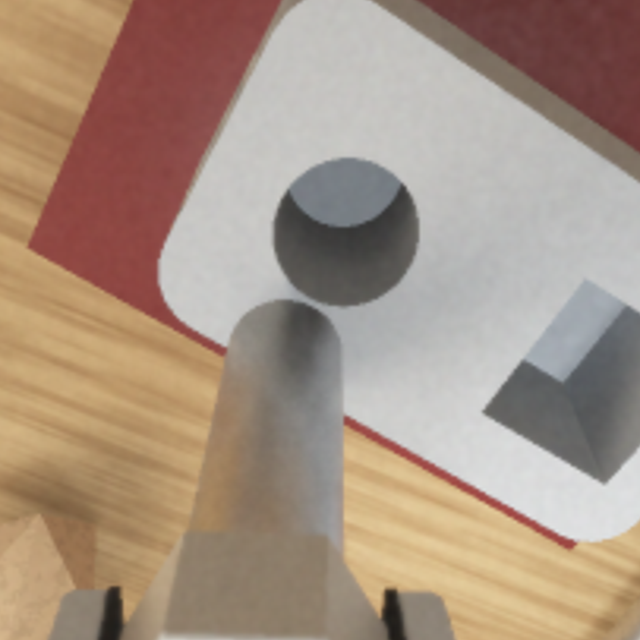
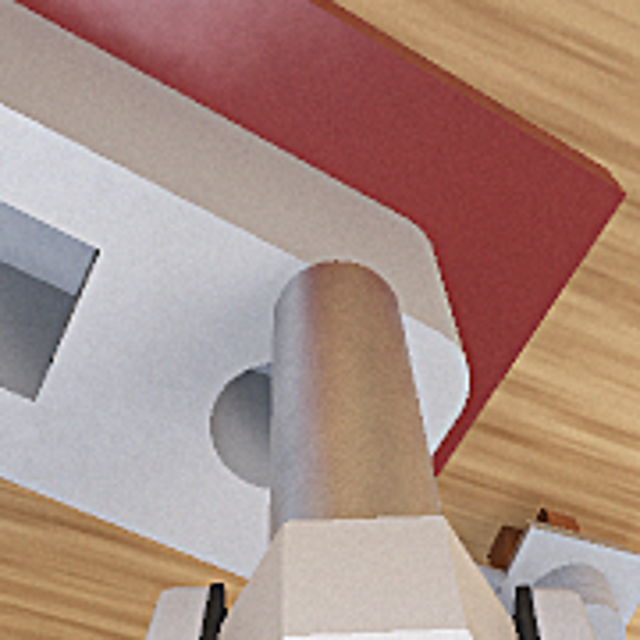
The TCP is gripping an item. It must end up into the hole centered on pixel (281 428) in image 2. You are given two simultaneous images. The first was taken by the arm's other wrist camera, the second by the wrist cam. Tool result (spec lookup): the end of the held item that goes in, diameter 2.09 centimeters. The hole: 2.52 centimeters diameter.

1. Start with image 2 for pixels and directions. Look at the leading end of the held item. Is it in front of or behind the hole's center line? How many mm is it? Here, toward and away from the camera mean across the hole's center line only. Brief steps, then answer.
Image 2: tip at [336, 318], hole at [281, 428]
Image 1: tip at [285, 351], hole at [345, 235]
Let g be the gap along the axis, d the offset away from image 2's camera, and s the offset to the right in image 2
s ≈ 10.0 mm
In image 2 it looks -18.0 mm out along the axis: 0.47 g + 0.88 d - 0.05 s = -18.0
In image 1 it looks 19.5 mm out along the axis: 0.29 g - 0.96 d - 0.06 s = 19.5
Solving: g = 1.3 mm, d = -20.6 mm
=> 20.6 mm in front

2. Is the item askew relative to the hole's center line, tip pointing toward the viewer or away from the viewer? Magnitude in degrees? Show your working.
If it were straight, the item would be seen about 23° from end-on
It's seen about 23° from end-on
Its back end leans 23 - 23 = 0°
=> 0°

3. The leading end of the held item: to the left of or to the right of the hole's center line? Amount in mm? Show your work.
Tip at [336, 318], hole at [281, 428]
Gap along the axis ≈ 1.4 mm
Pushed straight in, it lands at [336, 315]
Its miss has a component of 59.1 px to the right
Scale that way ≈ 5.88 px/mm
Offset = 59.1 / 5.88 = 10.1 mm
=> 10.1 mm right

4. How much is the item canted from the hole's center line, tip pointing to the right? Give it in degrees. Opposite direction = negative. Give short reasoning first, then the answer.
Tip at [336, 318]
50 mm back along its center line: [350, 470]
If it were straight, that would be at [351, 470]
The difference has a component of 0.3 px to the left
At about 7.72 px/mm, that's 0.3 / 7.72 = 0.0 mm
Its back end leans asin(0.0 / 50) = 0° that way
=> 0
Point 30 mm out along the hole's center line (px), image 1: [346, 297]
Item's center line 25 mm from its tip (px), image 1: [278, 412]
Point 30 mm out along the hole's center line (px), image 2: [281, 520]
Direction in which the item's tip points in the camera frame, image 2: [-0.06, -0.59, 0.80]
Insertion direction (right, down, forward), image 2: [-0.06, -0.59, 0.80]
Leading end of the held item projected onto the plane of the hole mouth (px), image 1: [285, 348]
